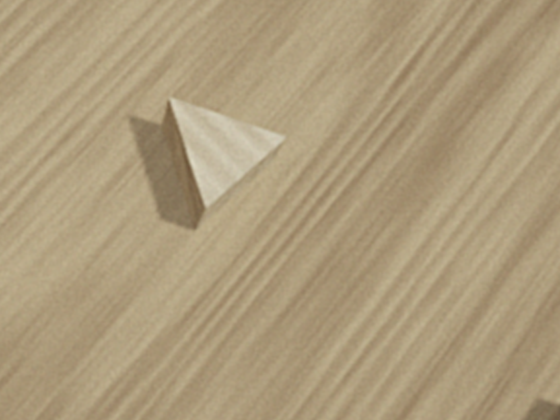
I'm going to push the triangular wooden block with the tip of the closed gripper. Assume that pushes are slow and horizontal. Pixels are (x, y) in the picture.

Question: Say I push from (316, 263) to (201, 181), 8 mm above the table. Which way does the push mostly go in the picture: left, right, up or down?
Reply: left

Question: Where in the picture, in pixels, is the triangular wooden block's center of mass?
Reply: (214, 159)

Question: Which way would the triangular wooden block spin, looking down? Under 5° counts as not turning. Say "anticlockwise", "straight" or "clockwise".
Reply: clockwise
